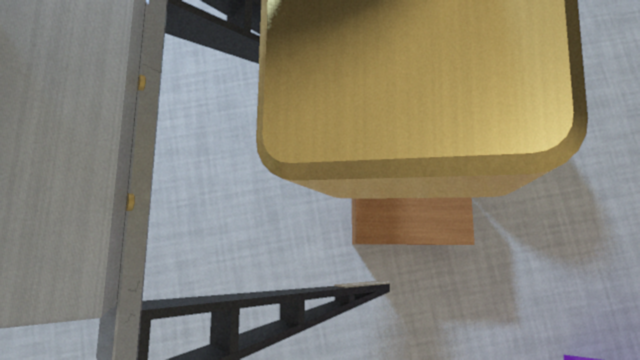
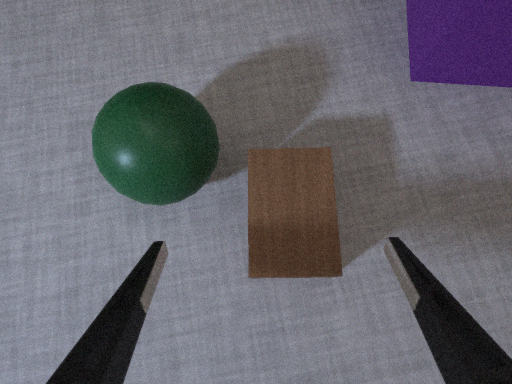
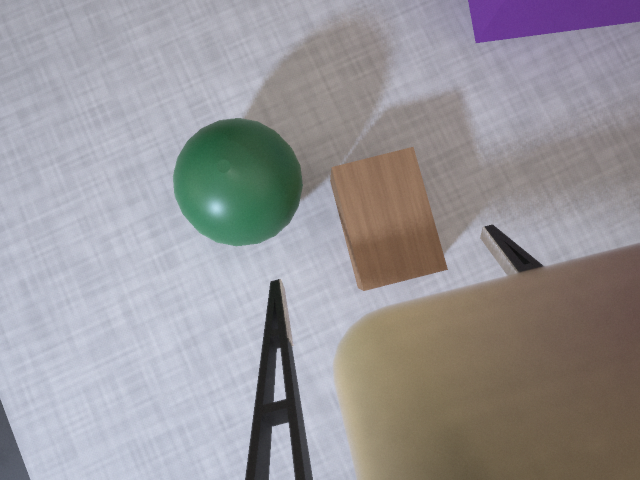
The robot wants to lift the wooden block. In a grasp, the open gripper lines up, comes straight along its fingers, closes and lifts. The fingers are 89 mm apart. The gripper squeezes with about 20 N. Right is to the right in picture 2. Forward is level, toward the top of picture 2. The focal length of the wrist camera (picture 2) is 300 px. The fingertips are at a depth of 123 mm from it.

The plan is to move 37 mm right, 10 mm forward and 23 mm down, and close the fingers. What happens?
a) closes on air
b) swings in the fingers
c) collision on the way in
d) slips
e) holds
c

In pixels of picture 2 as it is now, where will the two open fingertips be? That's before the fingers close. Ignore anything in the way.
(257, 233) and (441, 229)
